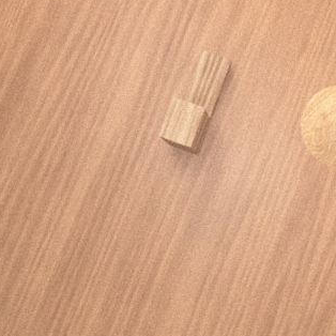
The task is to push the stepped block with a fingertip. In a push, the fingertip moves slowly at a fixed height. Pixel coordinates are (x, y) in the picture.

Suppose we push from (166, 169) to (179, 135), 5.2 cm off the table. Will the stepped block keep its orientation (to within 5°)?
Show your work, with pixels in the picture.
In the picture, it goes mostly up.
The center of mass is at (193, 114). Projected to the push's height, it's at (189, 108).
The push's line passes through the center of mass.
Pushing up, through the center of mass, slides it with almost no turn.
Answer: Yes.
